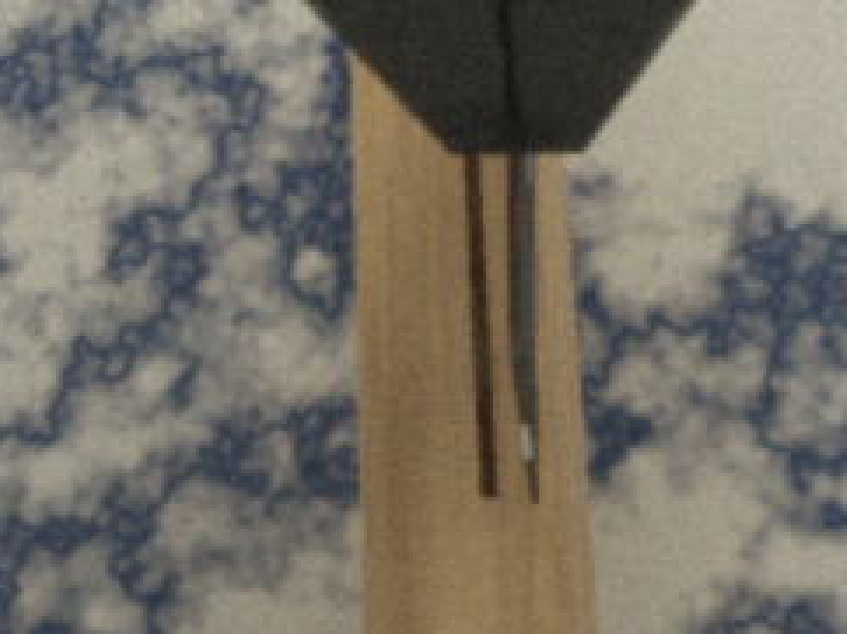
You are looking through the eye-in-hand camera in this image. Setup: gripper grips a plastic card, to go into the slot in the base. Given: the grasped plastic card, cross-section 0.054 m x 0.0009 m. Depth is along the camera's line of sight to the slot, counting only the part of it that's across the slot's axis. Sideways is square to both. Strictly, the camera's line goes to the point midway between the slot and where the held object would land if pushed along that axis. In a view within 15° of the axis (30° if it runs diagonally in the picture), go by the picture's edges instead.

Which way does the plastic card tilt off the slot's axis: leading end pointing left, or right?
left
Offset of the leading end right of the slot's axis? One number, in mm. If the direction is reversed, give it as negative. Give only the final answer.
6.2
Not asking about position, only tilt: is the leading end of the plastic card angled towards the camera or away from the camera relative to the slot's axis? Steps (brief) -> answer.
If it were straight, the plastic card would be seen about 19° from end-on
It's seen about 14° from end-on
Its rear end leans 19 - 14 = 5° towards the camera, so its leading end points away from the camera
Final answer: away
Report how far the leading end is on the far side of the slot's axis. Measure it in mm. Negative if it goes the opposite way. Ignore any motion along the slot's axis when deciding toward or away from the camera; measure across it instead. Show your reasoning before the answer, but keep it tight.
Leading end at (533, 279), slot at (478, 280)
Gap along the axis ≈ 8.8 mm
Pushed straight in, it lands at (542, 299)
Its miss has a component of 45.8 px towards the camera
Scale that way ≈ 7.53 px/mm
Offset = 45.8 / 7.53 = 6.1 mm
Final answer: -6.1
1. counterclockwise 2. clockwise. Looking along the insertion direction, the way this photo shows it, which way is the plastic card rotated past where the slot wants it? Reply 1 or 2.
2
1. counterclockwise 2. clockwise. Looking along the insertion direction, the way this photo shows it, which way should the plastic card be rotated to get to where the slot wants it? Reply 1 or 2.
1
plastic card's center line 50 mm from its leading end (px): (522, 154)
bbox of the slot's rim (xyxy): [459, 81, 498, 498]
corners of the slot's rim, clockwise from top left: (459, 83), (476, 81), (498, 496), (480, 498)
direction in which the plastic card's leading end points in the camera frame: [0.04, 0.37, 0.93]
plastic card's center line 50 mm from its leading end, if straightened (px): (467, 129)
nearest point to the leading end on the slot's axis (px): (467, 259)
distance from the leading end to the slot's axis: 8.7 mm
